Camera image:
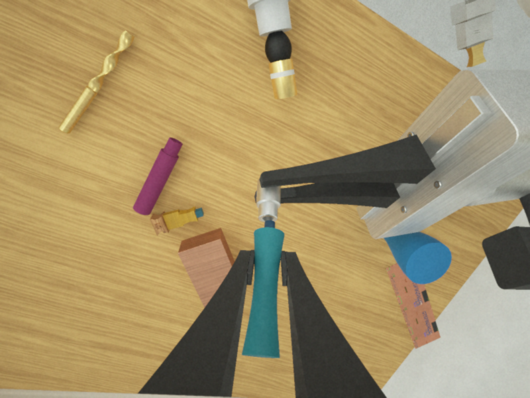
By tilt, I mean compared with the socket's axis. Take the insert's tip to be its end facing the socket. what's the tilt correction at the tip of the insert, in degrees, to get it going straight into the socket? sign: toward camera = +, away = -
+3°
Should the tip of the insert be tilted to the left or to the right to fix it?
The tip should be tilted to the left.
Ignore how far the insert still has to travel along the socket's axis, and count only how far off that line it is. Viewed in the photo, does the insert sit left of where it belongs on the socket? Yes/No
No
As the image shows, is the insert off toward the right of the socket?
Yes
